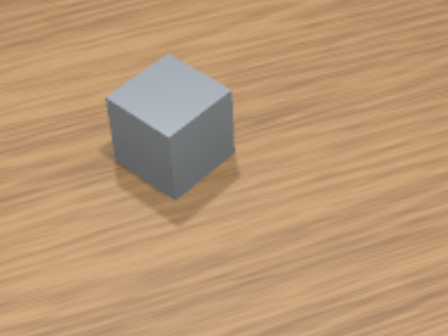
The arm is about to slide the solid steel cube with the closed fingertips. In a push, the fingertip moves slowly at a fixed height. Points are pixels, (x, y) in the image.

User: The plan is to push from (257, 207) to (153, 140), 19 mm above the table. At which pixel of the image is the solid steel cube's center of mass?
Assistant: (172, 126)

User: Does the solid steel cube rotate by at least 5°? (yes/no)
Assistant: yes
